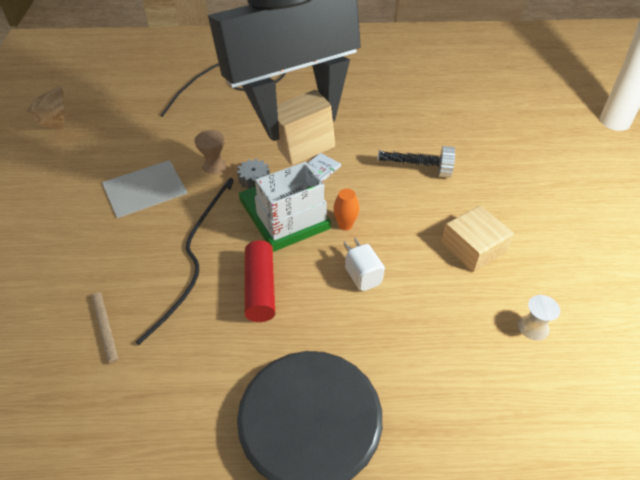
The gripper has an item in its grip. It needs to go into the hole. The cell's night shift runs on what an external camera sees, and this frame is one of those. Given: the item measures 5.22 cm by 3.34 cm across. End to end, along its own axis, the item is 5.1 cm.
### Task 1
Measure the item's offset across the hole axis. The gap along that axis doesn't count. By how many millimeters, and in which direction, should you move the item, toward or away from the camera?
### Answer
12 mm toward the camera

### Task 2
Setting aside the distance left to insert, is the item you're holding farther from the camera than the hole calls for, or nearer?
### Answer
Farther

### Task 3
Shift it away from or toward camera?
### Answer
Toward

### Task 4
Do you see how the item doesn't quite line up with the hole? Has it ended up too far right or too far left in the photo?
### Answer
It's ended up too far right.

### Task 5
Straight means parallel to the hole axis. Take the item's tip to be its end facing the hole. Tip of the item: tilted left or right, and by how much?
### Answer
Right by 6°

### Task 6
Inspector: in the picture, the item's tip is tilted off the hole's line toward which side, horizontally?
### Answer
Right

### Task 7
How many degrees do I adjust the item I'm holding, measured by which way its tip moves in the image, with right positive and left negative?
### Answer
-6°
